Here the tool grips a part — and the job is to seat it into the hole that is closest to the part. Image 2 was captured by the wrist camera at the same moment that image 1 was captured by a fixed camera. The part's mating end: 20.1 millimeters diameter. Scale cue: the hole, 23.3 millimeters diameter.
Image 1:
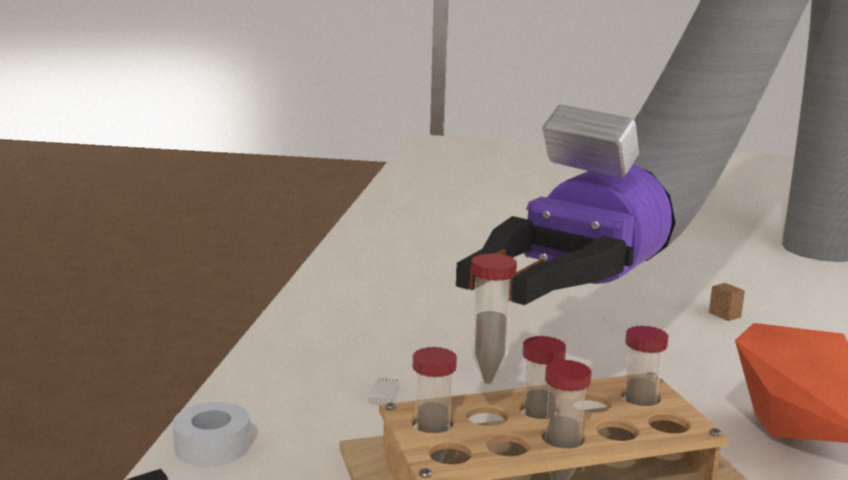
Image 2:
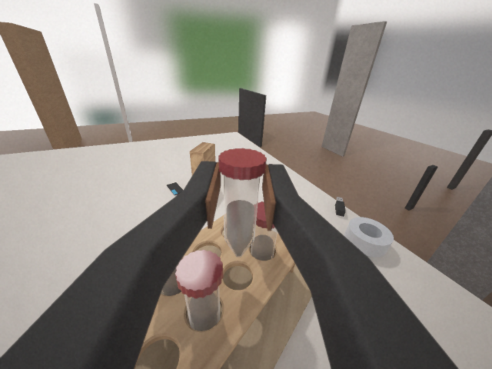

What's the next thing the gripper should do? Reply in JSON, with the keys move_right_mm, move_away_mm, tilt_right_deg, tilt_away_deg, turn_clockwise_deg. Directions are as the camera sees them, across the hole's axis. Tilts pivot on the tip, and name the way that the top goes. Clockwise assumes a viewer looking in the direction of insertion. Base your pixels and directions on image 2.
{"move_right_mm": 0.0, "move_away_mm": -0.9, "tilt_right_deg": 0, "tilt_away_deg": 0, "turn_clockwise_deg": 0}
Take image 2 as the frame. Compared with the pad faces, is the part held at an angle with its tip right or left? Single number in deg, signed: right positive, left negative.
0
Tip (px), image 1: (488, 383)
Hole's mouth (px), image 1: (487, 415)
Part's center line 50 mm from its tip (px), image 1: (492, 302)
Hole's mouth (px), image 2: (237, 274)
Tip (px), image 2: (238, 254)
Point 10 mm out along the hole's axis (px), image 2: (238, 266)
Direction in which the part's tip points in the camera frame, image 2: [-0.05, 0.86, 0.51]
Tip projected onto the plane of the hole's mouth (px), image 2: (237, 273)
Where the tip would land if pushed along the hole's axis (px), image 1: (486, 415)
